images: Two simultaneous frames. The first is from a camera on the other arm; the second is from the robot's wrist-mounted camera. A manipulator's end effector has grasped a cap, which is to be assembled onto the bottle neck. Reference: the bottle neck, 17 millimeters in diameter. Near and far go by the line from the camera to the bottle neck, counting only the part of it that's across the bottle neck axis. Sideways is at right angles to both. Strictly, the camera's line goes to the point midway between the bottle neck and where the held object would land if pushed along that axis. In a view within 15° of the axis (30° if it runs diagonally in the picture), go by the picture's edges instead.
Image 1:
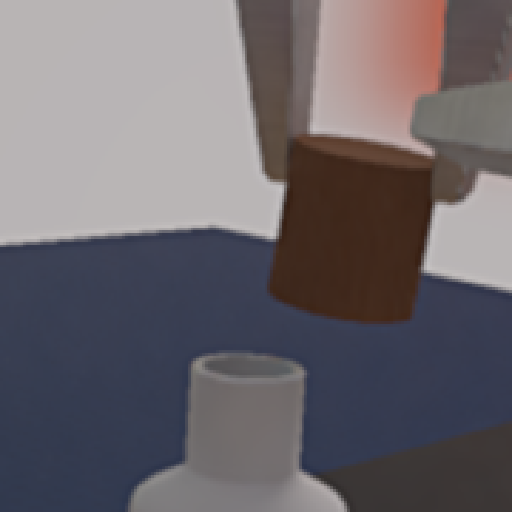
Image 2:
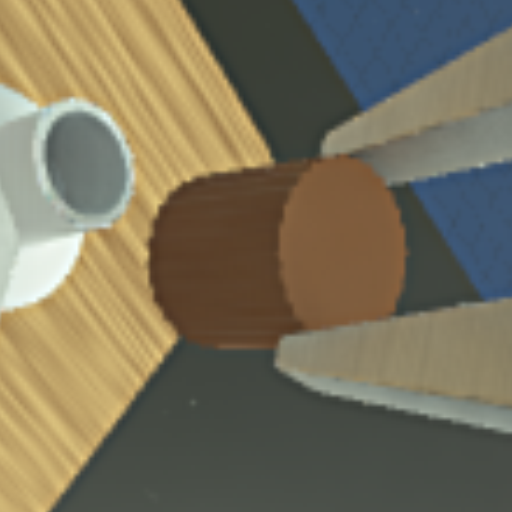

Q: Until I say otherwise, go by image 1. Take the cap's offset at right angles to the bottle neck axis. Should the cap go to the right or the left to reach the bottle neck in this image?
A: The left
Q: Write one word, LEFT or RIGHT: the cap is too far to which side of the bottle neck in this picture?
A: RIGHT
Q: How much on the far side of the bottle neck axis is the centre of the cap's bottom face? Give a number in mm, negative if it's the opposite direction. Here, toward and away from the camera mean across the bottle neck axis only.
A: +14.4
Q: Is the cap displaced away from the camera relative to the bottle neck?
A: Yes
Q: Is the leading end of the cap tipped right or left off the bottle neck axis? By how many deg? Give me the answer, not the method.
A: 6° left
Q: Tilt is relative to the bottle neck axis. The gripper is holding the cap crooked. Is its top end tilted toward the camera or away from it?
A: toward
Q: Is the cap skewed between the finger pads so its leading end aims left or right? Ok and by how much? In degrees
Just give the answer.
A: 6° left
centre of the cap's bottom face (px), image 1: [340, 301]
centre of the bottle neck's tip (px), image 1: [248, 367]
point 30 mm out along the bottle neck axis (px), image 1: [261, 167]
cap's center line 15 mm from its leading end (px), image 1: [357, 209]
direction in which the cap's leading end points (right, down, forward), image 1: [-0.18, 0.95, 0.24]
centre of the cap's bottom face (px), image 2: [212, 262]
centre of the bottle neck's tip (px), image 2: [87, 163]
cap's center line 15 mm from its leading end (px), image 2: [290, 257]
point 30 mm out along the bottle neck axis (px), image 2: [249, 110]
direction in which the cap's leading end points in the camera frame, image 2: [-0.68, -0.10, 0.73]
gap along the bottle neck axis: 8.1 mm
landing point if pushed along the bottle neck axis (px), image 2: [173, 271]
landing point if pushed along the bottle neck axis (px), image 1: [336, 351]
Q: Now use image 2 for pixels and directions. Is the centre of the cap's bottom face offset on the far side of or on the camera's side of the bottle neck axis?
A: far side
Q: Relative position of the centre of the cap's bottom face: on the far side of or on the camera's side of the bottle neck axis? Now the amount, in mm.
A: 10.2 mm to the far side
